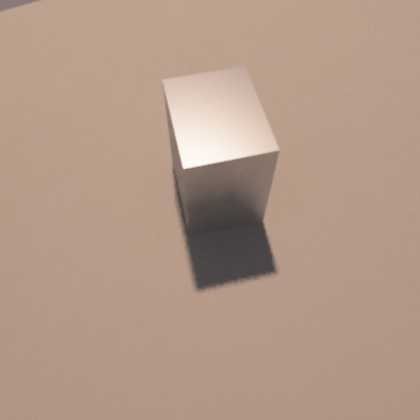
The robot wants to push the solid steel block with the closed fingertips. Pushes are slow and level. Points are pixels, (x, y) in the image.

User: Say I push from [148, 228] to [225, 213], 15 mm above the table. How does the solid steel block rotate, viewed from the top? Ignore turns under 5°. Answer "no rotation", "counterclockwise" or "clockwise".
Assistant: counterclockwise
